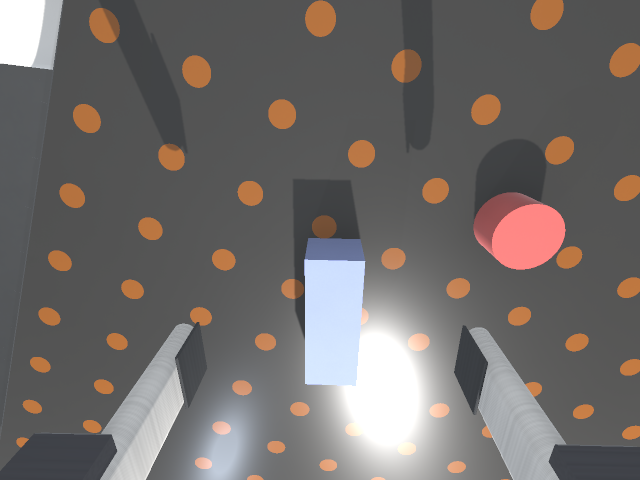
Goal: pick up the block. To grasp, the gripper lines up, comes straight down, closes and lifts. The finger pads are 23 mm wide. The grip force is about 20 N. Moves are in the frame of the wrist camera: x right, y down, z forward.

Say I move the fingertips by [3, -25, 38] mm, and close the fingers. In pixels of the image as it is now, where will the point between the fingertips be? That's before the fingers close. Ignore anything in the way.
[332, 273]

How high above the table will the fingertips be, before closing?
20 mm

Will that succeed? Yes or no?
Yes

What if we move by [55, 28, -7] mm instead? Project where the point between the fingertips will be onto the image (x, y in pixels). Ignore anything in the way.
[478, 429]

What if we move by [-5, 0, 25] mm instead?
[317, 330]

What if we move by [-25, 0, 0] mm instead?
[263, 347]
